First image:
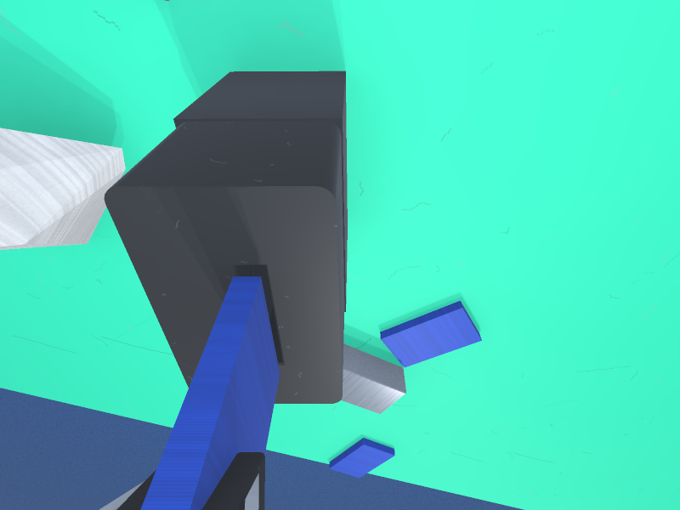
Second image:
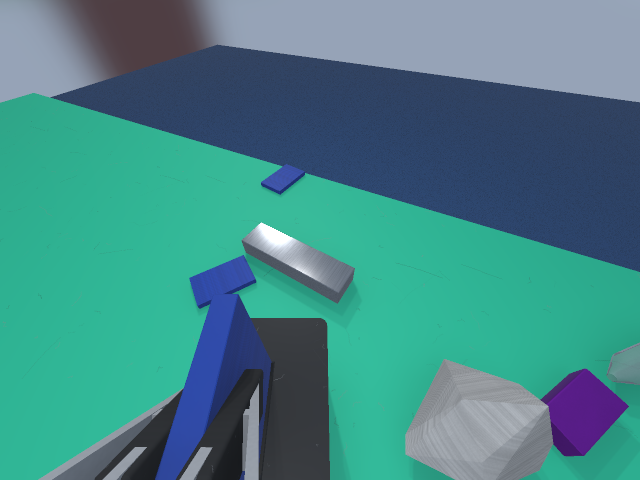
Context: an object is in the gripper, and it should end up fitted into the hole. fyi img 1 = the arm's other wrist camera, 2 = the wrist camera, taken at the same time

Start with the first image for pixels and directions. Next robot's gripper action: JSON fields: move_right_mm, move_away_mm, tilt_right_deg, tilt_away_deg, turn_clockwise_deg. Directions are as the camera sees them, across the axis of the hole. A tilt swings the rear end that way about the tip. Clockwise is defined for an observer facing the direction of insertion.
{"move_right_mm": 0.0, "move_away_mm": 0.2, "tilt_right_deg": 0, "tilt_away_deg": 0, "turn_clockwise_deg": 0}
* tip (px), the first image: (259, 329)
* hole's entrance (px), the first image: (261, 320)
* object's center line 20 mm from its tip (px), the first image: (240, 399)
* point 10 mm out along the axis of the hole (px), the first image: (253, 350)
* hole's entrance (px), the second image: (258, 413)
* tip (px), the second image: (256, 412)
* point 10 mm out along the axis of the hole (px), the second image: (253, 409)
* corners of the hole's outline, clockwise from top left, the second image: (257, 362), (273, 362), (260, 478), (239, 478)
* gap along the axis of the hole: 3.3 mm
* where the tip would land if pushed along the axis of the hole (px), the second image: (258, 413)
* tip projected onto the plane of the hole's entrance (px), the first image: (261, 320)
